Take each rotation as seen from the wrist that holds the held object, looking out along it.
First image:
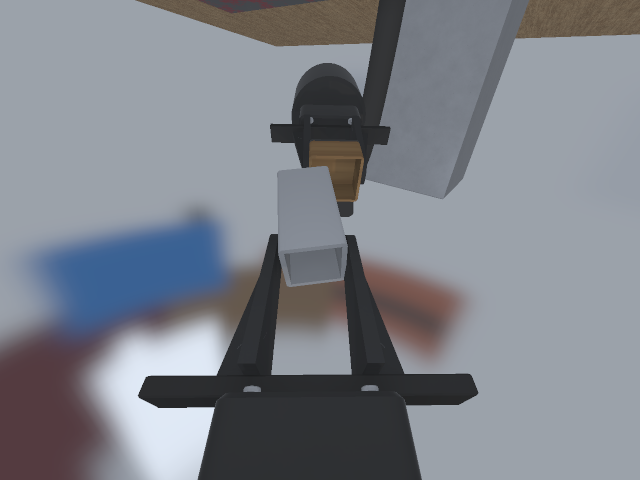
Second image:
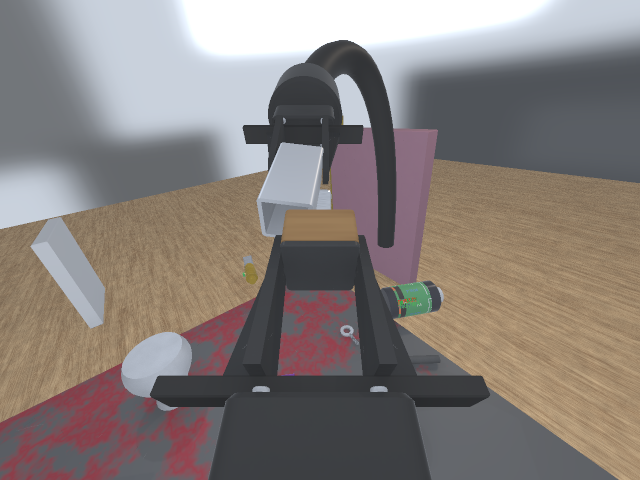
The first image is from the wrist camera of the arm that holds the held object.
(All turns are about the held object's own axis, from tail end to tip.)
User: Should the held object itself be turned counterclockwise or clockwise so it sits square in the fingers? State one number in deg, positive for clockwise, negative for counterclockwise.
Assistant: 4

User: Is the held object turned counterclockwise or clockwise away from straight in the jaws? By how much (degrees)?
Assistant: counterclockwise, 4 degrees

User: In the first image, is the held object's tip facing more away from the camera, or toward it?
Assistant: away
